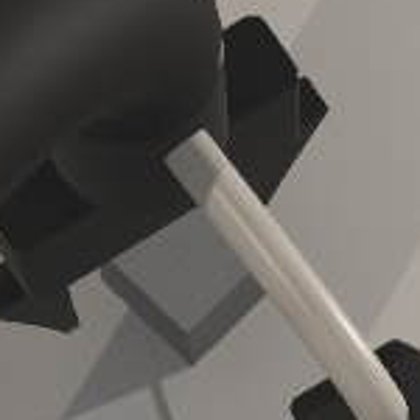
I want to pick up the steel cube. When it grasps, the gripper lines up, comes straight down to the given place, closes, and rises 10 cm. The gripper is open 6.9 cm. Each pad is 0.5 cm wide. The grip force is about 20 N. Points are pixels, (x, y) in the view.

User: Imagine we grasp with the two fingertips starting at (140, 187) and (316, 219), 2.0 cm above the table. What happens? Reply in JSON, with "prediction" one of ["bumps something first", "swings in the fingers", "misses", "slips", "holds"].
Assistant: {"prediction": "slips"}
